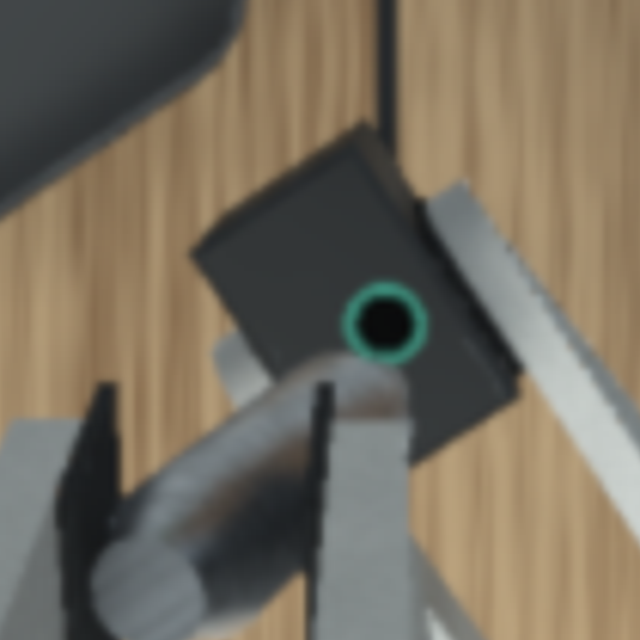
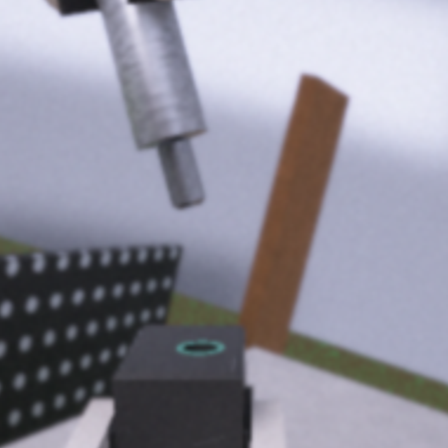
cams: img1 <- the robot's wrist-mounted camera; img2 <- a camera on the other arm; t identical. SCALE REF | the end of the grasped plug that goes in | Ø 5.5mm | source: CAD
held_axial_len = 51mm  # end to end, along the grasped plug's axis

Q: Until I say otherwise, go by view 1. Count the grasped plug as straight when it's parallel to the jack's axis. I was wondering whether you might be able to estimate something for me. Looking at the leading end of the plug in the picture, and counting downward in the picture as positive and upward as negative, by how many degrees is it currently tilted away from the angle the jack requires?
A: -4°
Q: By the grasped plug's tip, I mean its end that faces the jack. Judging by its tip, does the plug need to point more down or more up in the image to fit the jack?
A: down
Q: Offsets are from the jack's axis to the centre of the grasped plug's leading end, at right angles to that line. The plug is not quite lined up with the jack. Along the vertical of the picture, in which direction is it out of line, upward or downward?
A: Downward
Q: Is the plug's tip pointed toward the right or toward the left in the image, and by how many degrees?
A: Toward the right, 15°
